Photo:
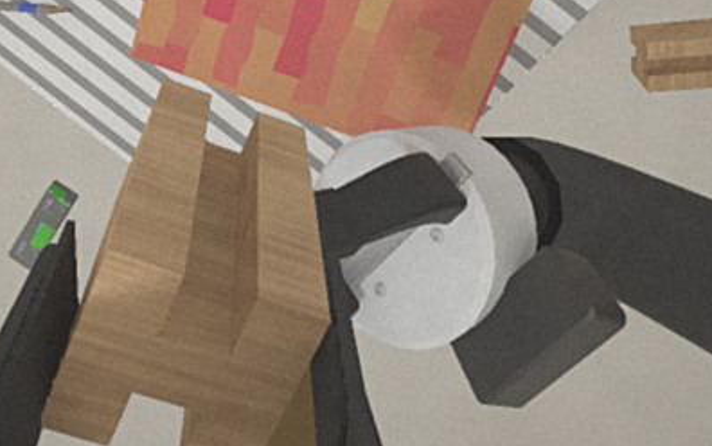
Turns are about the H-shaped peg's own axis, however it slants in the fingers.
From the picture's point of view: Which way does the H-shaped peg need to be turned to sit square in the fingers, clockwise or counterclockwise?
counterclockwise

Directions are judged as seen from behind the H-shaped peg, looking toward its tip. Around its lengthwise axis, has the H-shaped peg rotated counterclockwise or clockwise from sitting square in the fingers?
clockwise

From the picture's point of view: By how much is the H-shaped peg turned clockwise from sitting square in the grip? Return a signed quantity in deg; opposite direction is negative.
19

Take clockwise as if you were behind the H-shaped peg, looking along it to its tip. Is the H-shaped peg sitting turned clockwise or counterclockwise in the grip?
clockwise

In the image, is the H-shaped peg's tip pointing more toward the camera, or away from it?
away
